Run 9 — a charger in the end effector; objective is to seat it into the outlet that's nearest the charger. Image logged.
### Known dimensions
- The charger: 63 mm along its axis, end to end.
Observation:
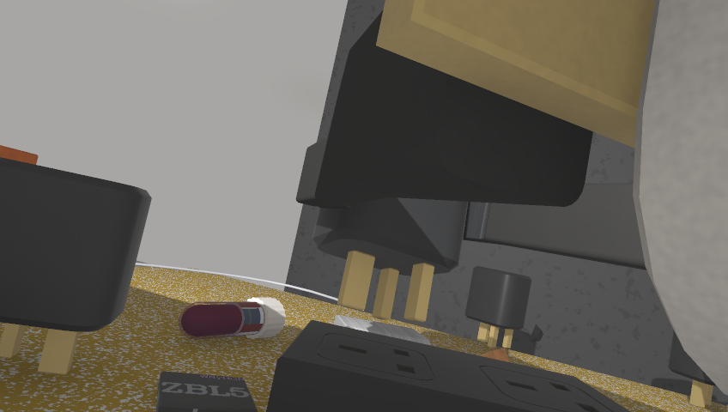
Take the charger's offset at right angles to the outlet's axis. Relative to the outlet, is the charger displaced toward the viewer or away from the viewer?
Toward the viewer

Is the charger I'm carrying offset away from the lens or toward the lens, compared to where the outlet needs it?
It's offset toward the lens.

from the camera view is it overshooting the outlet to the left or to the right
to the left

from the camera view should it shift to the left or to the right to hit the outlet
to the right

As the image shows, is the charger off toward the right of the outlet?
No

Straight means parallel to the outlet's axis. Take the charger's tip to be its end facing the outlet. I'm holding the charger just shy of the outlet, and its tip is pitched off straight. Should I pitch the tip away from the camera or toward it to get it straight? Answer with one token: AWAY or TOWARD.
AWAY

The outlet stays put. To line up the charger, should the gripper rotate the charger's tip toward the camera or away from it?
Rotate the tip 12° away from the camera.
